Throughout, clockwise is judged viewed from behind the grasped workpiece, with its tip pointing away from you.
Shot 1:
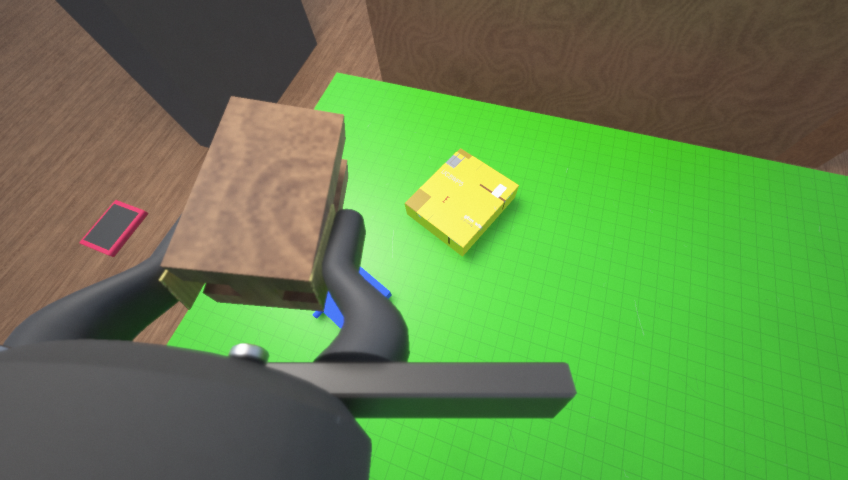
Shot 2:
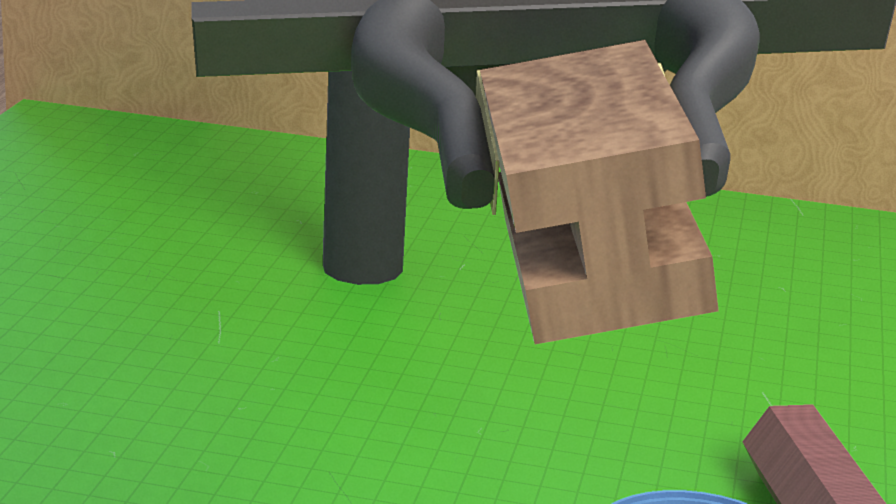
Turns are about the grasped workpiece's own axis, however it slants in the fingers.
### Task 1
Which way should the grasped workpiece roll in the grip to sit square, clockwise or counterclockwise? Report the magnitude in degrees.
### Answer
counterclockwise, 9°
